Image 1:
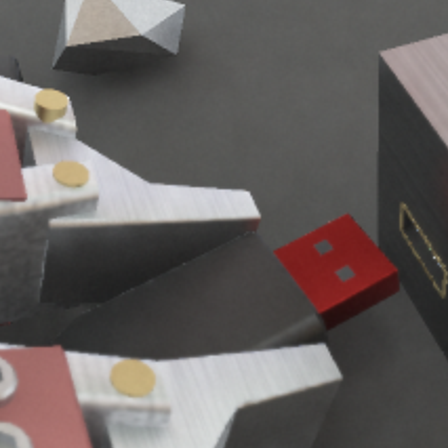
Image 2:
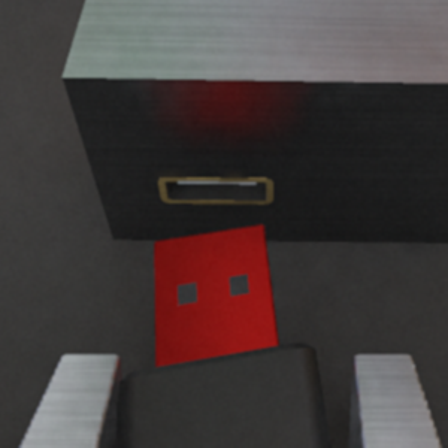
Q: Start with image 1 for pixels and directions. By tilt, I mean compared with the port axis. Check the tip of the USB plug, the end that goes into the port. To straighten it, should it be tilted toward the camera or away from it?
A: Toward the camera

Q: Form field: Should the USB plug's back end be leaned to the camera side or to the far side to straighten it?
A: The back end should be leaned 2° to the far side.

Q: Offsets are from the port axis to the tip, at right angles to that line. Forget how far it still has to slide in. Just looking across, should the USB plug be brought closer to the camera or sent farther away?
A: farther away

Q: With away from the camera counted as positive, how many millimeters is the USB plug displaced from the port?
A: -2.5 mm

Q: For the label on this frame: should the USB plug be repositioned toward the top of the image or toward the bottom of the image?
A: Bottom

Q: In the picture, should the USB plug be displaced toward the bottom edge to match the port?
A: Yes

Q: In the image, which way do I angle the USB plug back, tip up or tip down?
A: Tip down
